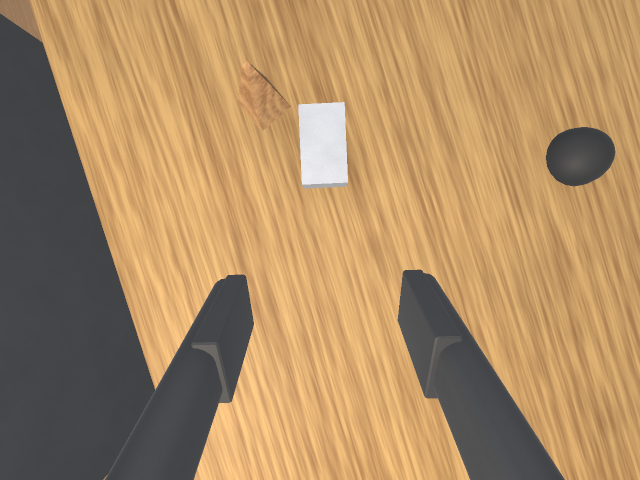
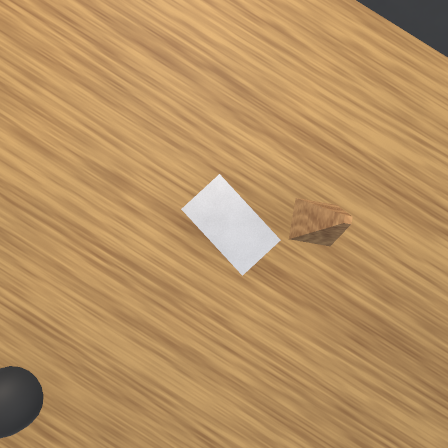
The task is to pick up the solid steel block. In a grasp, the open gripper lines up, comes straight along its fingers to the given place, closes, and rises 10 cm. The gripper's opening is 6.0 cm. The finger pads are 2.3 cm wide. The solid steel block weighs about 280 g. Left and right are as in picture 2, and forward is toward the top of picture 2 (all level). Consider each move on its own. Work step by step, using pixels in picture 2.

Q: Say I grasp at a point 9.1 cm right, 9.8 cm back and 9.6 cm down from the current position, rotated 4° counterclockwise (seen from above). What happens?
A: Open fingertips: [245, 301] and [310, 234]
Their height above the table: 2.0 cm
Way in: a finger hits the pyramid at [340, 216].
Answer: A finger hits the pyramid on the way in.

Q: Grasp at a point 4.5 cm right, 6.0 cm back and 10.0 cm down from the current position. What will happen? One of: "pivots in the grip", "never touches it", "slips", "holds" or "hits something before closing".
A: Open fingertips: [172, 238] and [240, 177]
Their height above the table: 1.6 cm
Way in: clear.
The fingers overlap it by 0.6 cm from their tips.
Width at the pads: 3.4 cm
Once gripped, the pads press on it about 5° from head-on.
Weight: about 280 g
Center of mass: [230, 224]
The pads can hold that.
Answer: holds

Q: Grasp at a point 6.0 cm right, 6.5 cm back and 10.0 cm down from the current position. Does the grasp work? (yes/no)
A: Open fingertips: [195, 247] and [263, 186]
Their height above the table: 1.6 cm
Way in: clear.
The fingers overlap it by 0.8 cm from their tips.
Width at the pads: 3.3 cm
Once gripped, the pads press on it head-on.
Weight: about 280 g
Center of mass: [230, 224]
The pads can hold that.
Answer: yes
